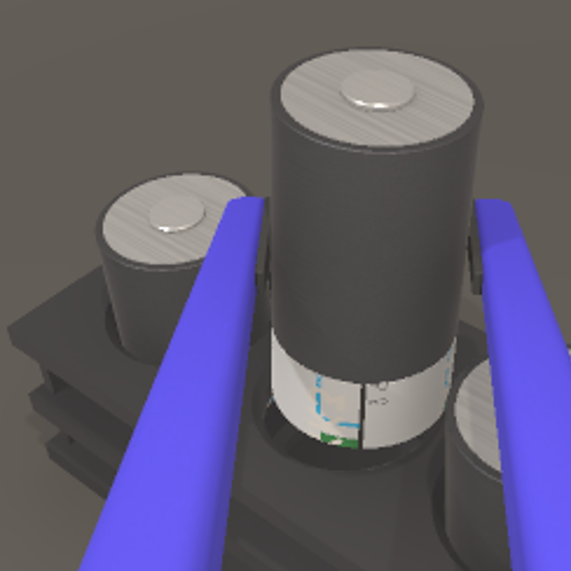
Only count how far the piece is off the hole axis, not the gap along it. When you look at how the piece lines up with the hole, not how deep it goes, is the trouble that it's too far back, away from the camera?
No
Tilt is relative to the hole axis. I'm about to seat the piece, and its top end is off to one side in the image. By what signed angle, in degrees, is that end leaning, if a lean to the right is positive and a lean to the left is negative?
5°
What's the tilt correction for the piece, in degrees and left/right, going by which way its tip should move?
5° right
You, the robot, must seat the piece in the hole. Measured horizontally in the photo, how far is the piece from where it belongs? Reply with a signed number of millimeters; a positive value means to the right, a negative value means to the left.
+2.5 mm
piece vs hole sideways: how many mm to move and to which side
2.5 mm, left
